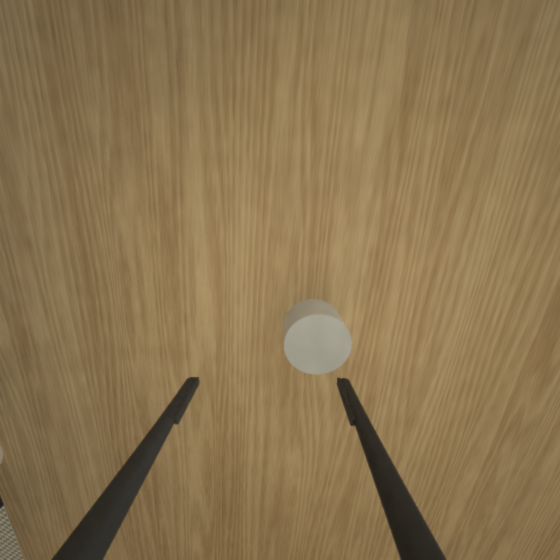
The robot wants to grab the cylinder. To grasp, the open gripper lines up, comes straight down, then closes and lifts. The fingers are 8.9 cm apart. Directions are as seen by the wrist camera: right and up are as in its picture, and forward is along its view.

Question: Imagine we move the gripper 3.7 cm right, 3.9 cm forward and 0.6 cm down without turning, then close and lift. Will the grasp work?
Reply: No

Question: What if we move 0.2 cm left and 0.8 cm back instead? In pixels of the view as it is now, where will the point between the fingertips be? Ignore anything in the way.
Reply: (264, 386)

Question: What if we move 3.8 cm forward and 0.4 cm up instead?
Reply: (270, 354)

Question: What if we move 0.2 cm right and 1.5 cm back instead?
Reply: (269, 391)

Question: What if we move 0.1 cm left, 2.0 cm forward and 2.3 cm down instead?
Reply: (267, 399)

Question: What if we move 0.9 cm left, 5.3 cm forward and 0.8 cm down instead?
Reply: (261, 361)

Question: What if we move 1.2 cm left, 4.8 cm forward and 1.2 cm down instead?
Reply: (256, 369)

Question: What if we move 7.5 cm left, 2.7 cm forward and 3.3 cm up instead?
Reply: (173, 321)

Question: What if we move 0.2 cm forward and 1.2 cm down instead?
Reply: (268, 397)
